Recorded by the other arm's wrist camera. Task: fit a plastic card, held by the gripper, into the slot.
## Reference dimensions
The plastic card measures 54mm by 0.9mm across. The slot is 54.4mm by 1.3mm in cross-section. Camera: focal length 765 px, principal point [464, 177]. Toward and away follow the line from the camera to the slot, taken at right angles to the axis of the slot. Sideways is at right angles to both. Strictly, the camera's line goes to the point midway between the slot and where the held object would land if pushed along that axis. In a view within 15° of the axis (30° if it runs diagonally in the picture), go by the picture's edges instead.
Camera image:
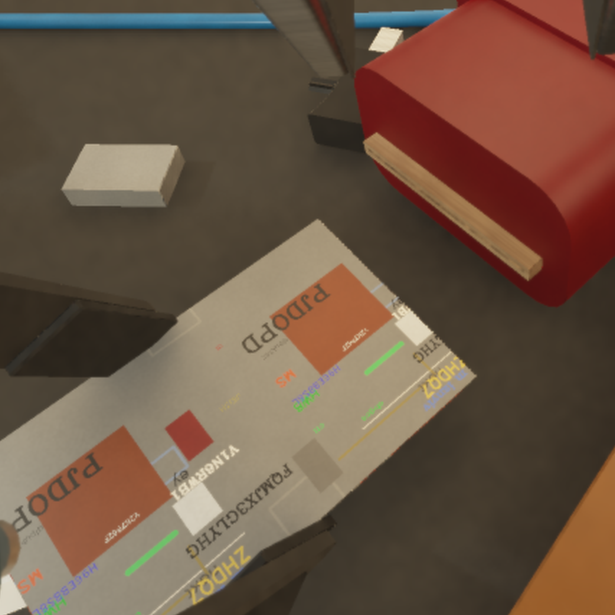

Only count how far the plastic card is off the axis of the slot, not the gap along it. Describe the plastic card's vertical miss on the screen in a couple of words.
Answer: Too far down

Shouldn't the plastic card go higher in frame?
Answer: Yes

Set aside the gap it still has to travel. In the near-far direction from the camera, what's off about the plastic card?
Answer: It's too near the camera.

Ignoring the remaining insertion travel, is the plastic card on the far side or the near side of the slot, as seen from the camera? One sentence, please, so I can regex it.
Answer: It is on the near side.

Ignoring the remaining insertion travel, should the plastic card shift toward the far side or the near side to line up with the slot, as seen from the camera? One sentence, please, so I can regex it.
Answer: It should shift toward the far side.
